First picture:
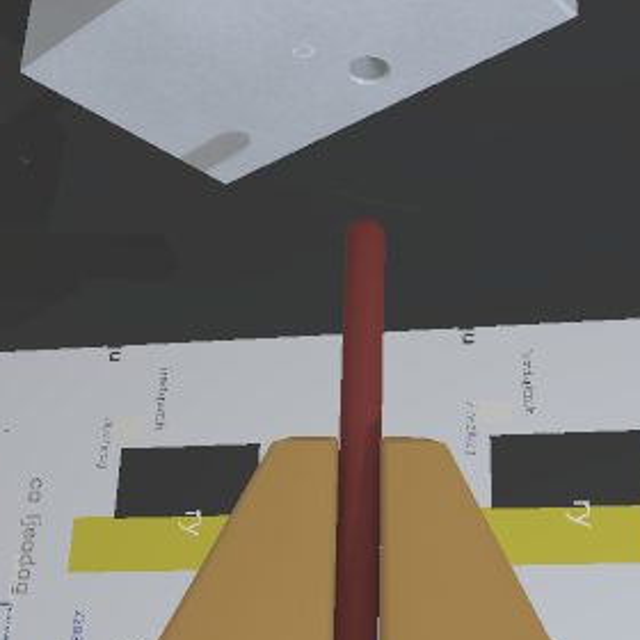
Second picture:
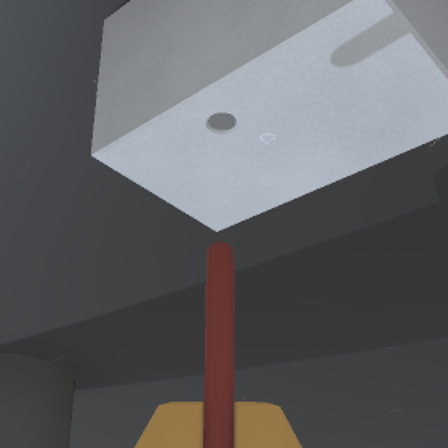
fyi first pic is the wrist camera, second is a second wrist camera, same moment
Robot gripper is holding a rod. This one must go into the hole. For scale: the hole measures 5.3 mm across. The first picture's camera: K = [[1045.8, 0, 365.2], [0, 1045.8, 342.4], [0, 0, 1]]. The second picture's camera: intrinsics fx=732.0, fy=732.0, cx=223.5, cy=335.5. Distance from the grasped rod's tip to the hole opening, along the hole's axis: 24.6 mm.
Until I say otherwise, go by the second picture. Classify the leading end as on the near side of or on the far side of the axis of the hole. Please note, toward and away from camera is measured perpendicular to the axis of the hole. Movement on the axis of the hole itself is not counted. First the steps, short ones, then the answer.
The second picture: leading end at x=220, y=243, hole at x=222, y=123
The first picture: leading end at x=365, y=220, hole at x=368, y=70
Let g be the gap along the axis, d the offset away from the second picture's camera, and s the offset to the right in the second picture
s ≈ 0.1 mm
In the second picture it looks 20.6 mm out along the axis: 0.78 g + 0.62 d = 20.6
In the first picture it looks 18.5 mm out along the axis: 0.8 g - 0.6 d = 18.5
Solving: g = 24.7 mm, d = 2.1 mm
Answer: Far side
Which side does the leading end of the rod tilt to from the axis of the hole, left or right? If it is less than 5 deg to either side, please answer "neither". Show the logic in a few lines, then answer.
Leading end at x=220, y=243
30 mm back along its center line: x=219, y=405
If it were straight, that would be at x=217, y=405
The difference has a component of 1.4 px right
At about 6.13 px/mm, that's 1.4 / 6.13 = 0.2 mm
Its rear end leans asin(0.2 / 30) = 0° that way
Answer: neither
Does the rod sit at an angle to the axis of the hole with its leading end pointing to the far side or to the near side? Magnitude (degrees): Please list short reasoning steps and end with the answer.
Leading end at x=220, y=243
30 mm back along its center line: x=219, y=405
If it were straight, that would be at x=217, y=405
The difference has a component of 0.0 px to the far side
At about 1.79 px/mm, that's 0.0 / 1.79 = 0.0 mm
Its rear end leans asin(0.0 / 30) = 0° that way
Answer: 0 deg
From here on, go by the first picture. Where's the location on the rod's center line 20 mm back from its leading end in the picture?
x=362, y=367
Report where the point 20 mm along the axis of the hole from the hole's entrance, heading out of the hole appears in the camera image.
x=366, y=197
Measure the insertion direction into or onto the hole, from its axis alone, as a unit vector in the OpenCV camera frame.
[0.01, -0.93, 0.38]
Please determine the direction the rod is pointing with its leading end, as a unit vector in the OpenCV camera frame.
[0.02, -0.93, 0.38]
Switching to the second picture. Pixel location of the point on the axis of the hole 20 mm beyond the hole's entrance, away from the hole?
x=220, y=215
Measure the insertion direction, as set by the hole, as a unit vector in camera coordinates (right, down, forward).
[0.01, -0.93, 0.38]
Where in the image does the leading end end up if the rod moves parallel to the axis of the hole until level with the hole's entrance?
x=222, y=130
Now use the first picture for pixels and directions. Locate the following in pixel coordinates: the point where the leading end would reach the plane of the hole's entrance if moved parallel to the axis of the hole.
x=368, y=61
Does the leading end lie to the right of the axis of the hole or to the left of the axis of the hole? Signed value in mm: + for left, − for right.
0.1
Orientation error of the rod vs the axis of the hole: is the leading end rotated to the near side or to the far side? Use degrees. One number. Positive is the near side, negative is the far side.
0
